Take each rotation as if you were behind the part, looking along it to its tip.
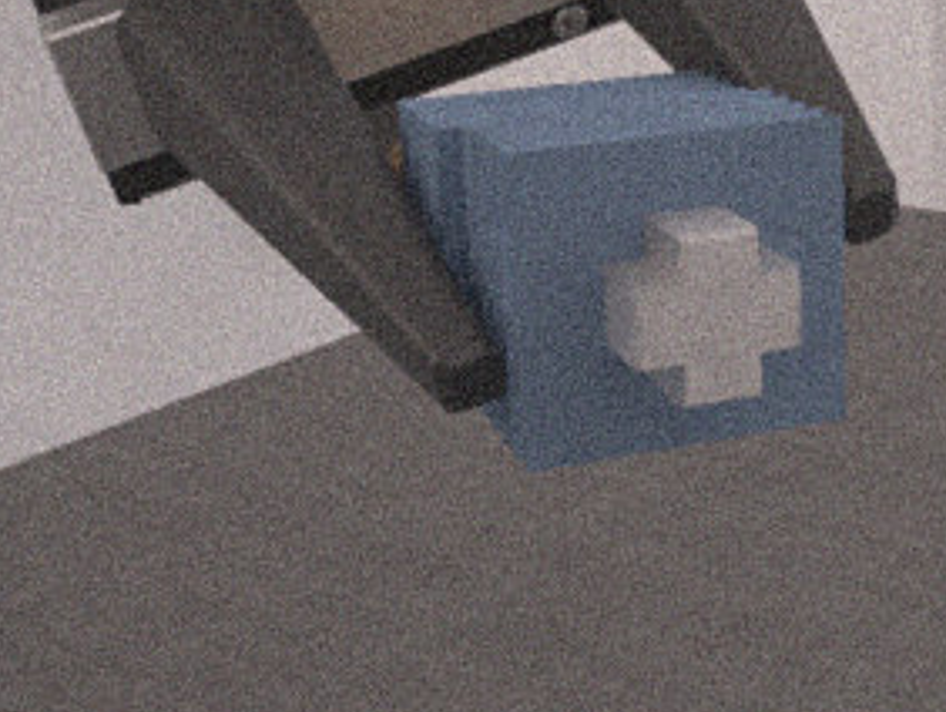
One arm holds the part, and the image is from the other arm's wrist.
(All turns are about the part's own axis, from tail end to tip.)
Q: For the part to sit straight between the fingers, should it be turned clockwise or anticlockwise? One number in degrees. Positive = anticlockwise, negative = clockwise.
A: -15
